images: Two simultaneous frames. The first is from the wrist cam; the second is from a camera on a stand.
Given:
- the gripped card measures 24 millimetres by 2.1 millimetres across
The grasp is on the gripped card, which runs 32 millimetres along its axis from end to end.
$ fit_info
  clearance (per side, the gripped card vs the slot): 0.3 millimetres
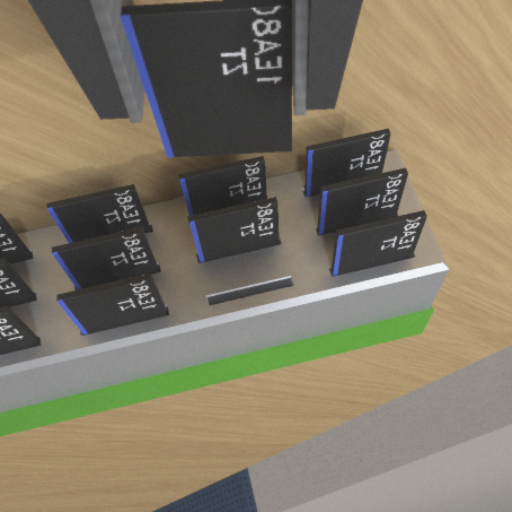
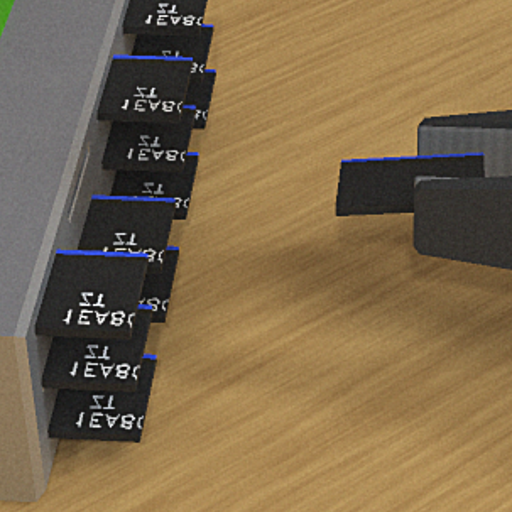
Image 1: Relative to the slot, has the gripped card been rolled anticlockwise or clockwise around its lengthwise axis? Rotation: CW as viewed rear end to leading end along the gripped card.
Clockwise
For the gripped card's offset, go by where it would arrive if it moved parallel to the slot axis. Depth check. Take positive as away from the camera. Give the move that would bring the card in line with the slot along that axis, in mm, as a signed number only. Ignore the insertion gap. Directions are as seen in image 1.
+1
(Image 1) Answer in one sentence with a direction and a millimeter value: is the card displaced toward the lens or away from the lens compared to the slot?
It is displaced 1 mm toward the lens.
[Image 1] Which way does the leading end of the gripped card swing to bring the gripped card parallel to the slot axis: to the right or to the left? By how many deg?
Left, 1 degree
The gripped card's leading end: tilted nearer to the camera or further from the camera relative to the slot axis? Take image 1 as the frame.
Further
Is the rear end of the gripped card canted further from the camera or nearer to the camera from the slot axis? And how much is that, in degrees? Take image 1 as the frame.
Nearer, 5 degrees
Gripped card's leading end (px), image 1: (229, 150)
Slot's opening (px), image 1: (250, 290)
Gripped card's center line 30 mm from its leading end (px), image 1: (207, 18)
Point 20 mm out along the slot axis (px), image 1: (245, 252)
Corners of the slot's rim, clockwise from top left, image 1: (207, 296), (290, 276), (292, 284), (208, 304)
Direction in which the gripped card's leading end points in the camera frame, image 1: [0.04, 0.32, 0.95]
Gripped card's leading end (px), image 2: (338, 187)
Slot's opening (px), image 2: (79, 181)
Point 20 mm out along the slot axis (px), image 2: (168, 185)
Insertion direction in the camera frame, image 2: [-1.00, -0.03, 0.09]
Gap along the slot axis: 58 mm
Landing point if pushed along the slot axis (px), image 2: (79, 177)
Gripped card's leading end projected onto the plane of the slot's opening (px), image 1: (249, 293)
